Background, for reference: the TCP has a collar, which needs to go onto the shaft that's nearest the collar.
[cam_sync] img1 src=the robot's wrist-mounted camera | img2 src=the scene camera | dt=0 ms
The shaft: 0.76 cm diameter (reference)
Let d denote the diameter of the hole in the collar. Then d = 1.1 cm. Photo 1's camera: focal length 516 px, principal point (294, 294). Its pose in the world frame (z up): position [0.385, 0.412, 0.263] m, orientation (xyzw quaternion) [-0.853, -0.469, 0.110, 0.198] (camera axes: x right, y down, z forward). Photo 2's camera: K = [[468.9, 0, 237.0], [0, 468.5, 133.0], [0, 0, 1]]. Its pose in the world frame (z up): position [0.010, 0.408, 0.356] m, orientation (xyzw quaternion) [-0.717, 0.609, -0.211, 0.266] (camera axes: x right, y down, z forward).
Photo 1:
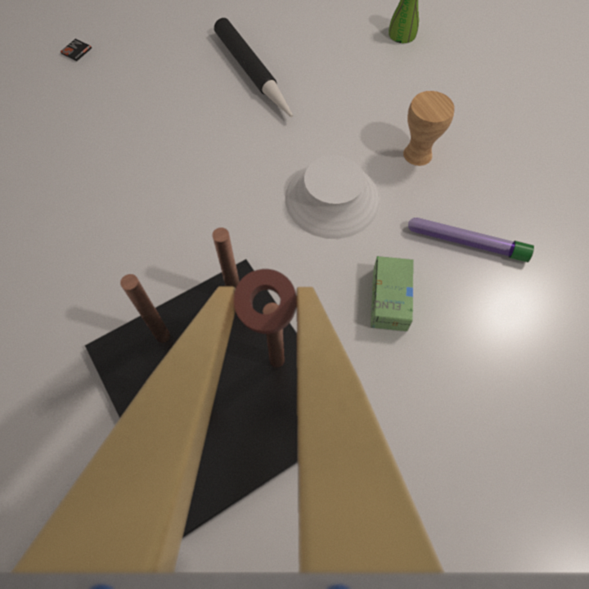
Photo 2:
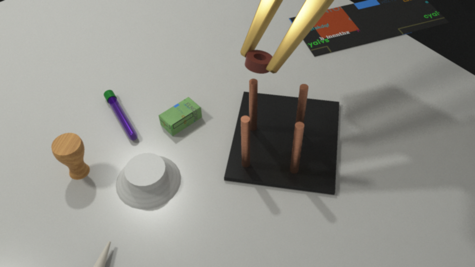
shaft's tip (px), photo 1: (272, 311)
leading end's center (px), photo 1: (266, 303)
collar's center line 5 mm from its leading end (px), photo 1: (265, 301)
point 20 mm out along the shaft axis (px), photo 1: (270, 289)
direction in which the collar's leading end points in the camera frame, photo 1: [0.01, 0.19, 0.98]
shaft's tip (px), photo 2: (253, 81)
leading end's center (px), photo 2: (257, 66)
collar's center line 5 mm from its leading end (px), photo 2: (259, 61)
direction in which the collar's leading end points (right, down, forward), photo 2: [-0.16, 0.77, 0.62]
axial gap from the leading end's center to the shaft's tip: 16 mm
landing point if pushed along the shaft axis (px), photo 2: (257, 79)
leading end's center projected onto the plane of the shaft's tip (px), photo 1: (268, 320)
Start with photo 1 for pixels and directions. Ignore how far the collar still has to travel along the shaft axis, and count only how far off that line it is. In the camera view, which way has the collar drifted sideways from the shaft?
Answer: To the left
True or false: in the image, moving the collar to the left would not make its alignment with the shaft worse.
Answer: False
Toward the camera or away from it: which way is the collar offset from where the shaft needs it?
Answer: Toward
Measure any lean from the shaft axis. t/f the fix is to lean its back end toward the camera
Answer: false
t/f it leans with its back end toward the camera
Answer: true
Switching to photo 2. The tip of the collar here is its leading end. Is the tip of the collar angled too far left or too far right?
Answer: Too far left
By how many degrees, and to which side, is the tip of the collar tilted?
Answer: 10° to the left
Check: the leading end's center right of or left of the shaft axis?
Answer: right
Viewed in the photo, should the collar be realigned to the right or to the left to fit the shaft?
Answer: Left
